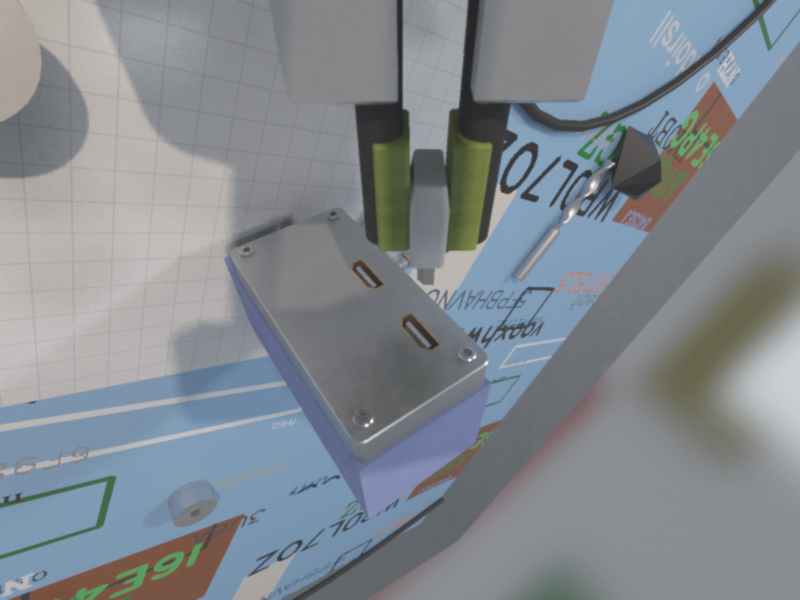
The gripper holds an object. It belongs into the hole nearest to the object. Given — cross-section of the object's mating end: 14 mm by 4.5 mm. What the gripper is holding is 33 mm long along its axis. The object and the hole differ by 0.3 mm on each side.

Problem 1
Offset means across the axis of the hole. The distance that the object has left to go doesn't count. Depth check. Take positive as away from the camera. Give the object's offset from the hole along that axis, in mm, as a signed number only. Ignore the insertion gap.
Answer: +9
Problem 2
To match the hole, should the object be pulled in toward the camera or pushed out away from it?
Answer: Pulled in
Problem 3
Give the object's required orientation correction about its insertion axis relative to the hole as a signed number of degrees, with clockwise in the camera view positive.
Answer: -35°
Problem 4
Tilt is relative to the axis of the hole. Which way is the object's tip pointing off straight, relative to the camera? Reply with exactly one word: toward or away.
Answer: away
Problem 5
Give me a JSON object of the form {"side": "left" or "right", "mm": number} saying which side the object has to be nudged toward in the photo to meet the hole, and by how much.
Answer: {"side": "left", "mm": 1}
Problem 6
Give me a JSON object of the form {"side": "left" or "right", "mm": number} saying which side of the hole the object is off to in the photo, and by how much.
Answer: {"side": "right", "mm": 1}
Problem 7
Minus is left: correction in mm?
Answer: -1 mm
